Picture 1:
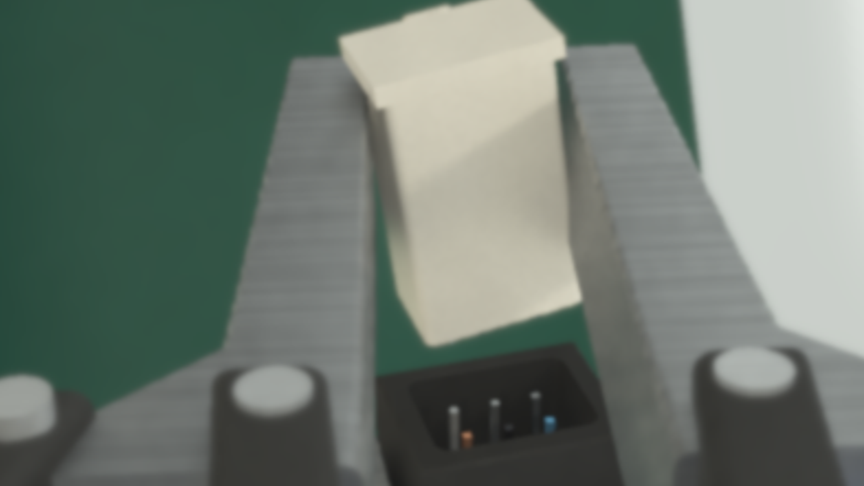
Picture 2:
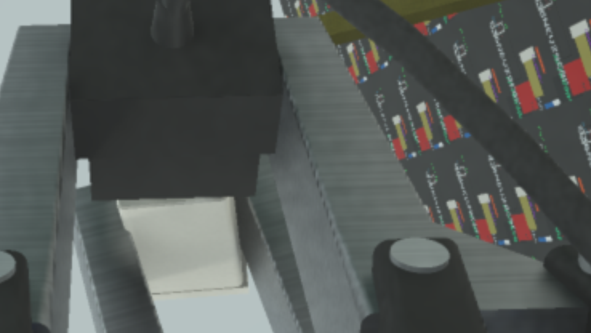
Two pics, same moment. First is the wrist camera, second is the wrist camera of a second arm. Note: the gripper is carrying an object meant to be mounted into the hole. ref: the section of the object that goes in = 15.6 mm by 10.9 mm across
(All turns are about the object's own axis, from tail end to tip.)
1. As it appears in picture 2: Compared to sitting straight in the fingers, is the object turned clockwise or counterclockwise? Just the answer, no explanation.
clockwise
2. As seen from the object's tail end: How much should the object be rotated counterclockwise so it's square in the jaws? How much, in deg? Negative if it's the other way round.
-16
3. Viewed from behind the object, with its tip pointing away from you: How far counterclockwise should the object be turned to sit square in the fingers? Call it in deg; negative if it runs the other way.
-16
